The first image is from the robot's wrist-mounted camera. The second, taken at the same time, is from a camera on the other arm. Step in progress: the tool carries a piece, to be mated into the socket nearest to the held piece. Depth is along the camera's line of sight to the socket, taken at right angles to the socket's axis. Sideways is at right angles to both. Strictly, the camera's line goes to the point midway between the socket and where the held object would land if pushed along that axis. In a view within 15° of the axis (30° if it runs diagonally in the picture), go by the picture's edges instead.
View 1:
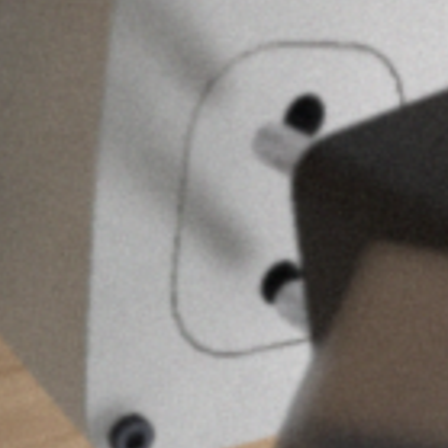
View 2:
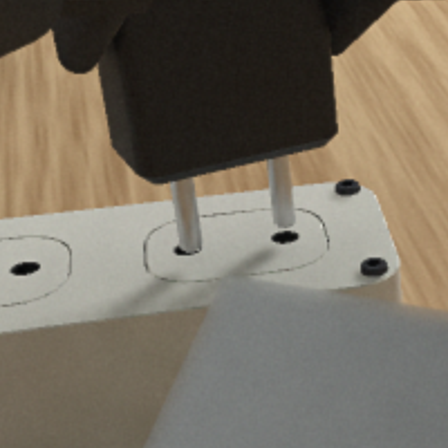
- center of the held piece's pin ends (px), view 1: (277,223)
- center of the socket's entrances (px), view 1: (291,202)
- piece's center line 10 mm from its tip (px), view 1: (334,259)
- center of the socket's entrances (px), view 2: (236,243)
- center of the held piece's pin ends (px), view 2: (239,235)
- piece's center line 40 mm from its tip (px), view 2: (213,38)
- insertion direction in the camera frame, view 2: [0.00, 0.86, 0.51]
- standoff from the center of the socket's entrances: 0.36 cm
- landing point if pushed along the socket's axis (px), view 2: (241,252)
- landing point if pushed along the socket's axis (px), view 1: (259,211)
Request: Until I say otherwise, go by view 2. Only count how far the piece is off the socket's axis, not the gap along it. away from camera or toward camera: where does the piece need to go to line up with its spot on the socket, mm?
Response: away from camera, 4.1 mm
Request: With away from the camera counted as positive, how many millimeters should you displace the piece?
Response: 4.1 mm
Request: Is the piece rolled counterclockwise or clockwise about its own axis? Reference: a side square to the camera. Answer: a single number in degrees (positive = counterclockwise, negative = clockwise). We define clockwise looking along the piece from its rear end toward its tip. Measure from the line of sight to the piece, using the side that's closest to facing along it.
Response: 18
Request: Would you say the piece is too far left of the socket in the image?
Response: No
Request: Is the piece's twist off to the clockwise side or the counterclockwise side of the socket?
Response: counterclockwise
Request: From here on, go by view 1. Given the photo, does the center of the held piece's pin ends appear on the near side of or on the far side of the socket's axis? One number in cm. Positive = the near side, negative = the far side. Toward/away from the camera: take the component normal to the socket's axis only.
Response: 0.32
